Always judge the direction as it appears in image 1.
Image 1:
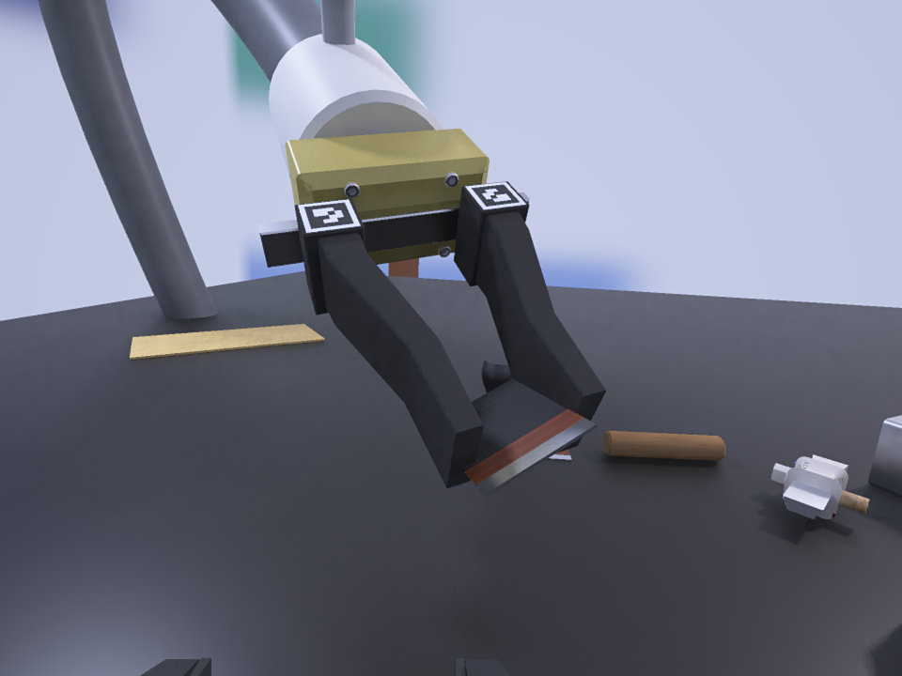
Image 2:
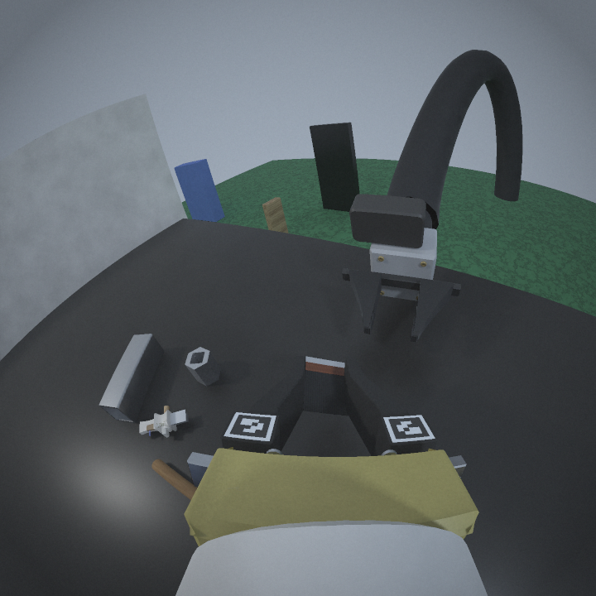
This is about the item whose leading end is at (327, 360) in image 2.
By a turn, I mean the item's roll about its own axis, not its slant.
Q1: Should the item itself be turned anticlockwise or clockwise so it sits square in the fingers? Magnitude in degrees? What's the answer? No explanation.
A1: 15 degrees clockwise
